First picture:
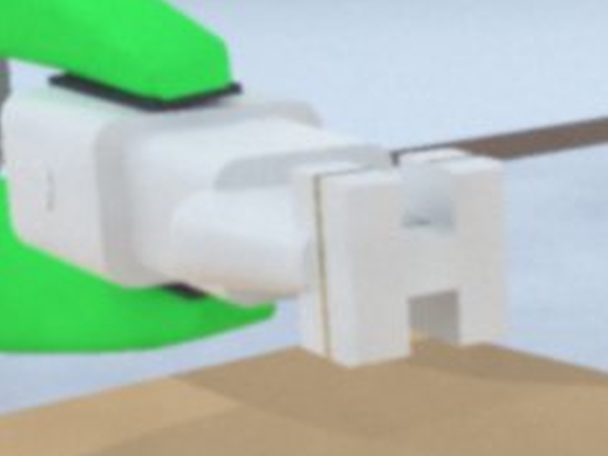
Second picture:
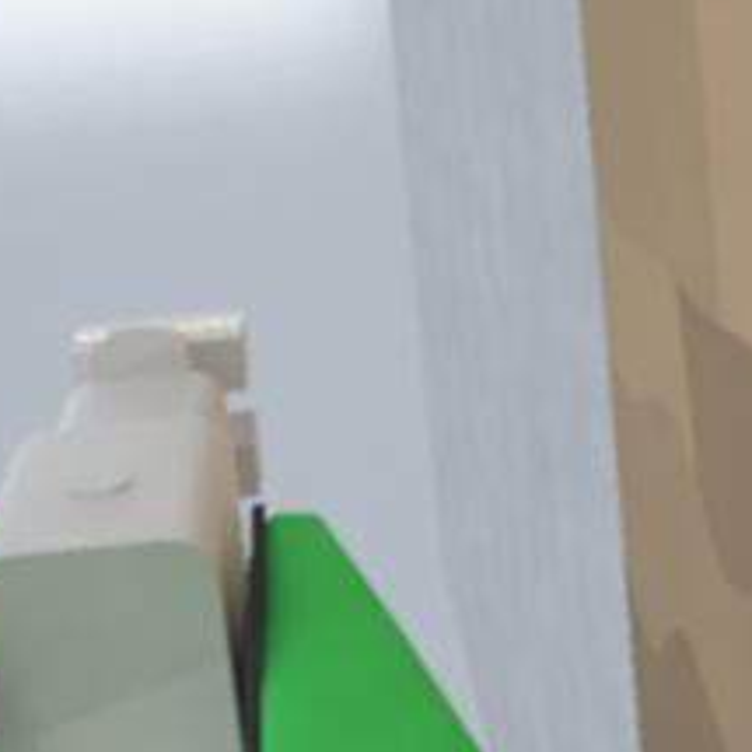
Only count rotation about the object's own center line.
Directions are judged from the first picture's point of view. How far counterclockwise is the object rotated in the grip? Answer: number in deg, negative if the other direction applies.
-7
